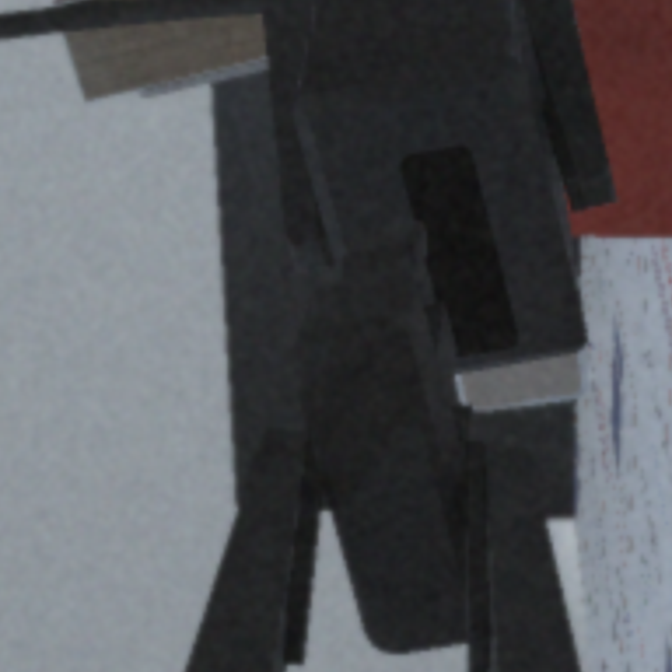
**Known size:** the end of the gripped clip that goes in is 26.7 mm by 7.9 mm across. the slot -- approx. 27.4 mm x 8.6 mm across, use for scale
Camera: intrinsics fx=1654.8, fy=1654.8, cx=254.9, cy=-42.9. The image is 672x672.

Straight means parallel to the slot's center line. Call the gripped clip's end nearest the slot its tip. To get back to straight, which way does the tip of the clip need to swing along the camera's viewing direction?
Toward the camera
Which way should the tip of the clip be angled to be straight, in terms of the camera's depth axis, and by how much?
Toward the camera, 10°
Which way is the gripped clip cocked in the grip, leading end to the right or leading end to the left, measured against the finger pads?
Right
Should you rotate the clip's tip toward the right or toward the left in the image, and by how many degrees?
Toward the left, 3°
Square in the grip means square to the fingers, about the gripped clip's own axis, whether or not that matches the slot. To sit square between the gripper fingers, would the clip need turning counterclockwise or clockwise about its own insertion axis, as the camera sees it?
Clockwise
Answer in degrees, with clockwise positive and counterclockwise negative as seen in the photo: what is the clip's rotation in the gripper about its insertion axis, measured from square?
-17°
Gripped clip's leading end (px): (415, 329)
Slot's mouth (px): (460, 253)
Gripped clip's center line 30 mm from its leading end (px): (394, 447)
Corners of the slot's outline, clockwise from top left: (397, 157), (469, 142), (521, 346), (451, 359)
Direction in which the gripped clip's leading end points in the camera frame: [0.16, -0.14, 0.98]
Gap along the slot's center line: 1.58 cm
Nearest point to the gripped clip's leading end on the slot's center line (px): (461, 322)
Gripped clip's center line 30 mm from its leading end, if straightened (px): (410, 499)
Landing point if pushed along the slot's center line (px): (417, 260)
